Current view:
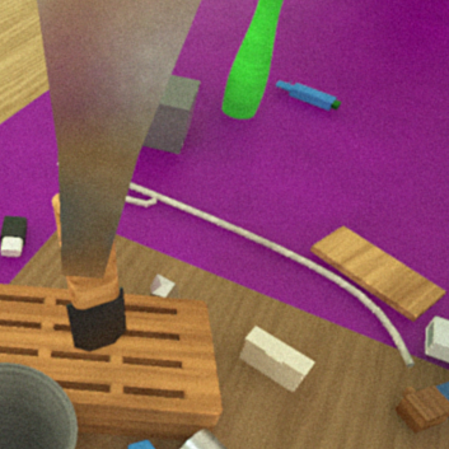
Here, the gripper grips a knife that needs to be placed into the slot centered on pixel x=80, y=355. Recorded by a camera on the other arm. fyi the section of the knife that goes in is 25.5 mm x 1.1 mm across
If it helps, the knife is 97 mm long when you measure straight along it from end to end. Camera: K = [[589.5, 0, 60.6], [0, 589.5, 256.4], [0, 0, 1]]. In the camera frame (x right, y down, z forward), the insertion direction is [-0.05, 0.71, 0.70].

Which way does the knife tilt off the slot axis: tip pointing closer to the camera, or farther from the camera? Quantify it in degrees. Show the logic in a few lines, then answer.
If it were straight, the knife would be seen about 37° from end-on
It's seen about 33° from end-on
Its rear end leans 37 - 33 = 4° closer to the camera, so its tip points farther from the camera
=> 4 degrees farther
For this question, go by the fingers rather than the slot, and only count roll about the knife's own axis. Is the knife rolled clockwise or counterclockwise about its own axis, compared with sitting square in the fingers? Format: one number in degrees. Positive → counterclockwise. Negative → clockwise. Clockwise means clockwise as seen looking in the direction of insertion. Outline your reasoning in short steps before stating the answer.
Across its tip, its midline runs from [89, 351] to [114, 343]
Square in the fingers, that would run from [88, 347] to [114, 347]
So it's rolled about 20° counterclockwise
=> 20
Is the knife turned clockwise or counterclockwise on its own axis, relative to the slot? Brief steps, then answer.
Across its tip, its midline runs from [89, 351] to [114, 343]
Matched to the slot, that would run from [88, 347] to [114, 347]
So it's rolled about 21° counterclockwise
=> counterclockwise
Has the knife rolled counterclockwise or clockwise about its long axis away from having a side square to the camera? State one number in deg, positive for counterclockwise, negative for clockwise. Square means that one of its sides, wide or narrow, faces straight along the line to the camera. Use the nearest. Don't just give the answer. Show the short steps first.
Across its tip, its midline runs from [89, 351] to [114, 343]
Square to the camera, that would run from [88, 349] to [114, 345]
So it's rolled about 13° counterclockwise
=> 13
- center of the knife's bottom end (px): [101, 347]
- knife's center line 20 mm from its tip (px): [98, 322]
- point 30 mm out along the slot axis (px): [85, 315]
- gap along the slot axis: 10.3 mm
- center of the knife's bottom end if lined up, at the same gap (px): [82, 342]
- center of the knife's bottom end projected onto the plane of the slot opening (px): [99, 360]
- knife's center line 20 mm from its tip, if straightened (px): [106, 320]
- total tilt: 11 degrees
